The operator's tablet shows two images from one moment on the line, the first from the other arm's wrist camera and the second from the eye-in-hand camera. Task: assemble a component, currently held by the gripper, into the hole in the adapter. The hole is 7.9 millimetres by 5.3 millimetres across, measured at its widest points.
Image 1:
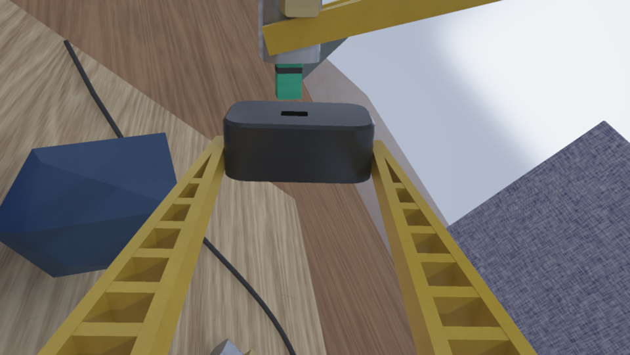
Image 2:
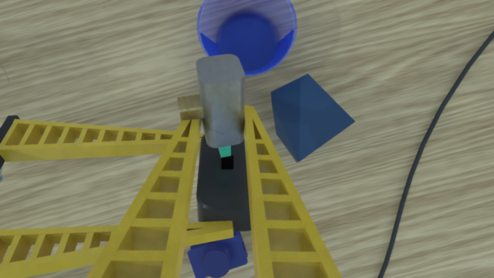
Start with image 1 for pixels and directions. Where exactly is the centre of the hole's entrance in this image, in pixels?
(294, 113)
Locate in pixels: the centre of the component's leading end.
(288, 97)
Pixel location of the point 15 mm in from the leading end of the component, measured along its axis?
(288, 44)
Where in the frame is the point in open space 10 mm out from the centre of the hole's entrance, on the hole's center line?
(295, 79)
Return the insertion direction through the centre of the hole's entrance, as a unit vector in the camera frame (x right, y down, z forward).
[-0.04, 0.92, 0.40]
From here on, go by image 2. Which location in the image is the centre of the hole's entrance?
(227, 162)
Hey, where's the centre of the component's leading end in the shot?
(224, 150)
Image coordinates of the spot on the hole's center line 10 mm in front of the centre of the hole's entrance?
(228, 146)
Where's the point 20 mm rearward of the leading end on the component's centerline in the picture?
(222, 116)
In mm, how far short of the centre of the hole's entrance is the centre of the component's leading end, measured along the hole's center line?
5.2 mm
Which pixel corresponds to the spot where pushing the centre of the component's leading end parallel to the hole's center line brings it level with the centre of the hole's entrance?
(224, 158)
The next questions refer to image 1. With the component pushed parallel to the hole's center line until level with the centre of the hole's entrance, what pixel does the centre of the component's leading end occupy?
(287, 114)
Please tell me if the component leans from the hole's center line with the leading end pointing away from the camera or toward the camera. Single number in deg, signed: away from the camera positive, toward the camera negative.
4
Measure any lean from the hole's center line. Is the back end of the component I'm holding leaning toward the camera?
Yes.
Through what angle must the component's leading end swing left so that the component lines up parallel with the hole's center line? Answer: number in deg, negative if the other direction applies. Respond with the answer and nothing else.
0
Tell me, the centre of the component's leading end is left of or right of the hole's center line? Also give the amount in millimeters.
1.9 mm left
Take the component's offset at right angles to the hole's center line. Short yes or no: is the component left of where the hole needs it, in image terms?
Yes
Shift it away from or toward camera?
Away
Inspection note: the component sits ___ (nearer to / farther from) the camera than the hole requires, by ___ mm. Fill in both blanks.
Nearer to, 1.4 mm
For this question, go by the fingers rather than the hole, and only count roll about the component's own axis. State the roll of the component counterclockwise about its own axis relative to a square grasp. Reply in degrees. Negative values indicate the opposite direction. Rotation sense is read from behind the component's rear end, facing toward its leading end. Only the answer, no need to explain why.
13
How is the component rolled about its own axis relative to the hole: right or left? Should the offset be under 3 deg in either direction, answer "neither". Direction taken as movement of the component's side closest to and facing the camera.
right
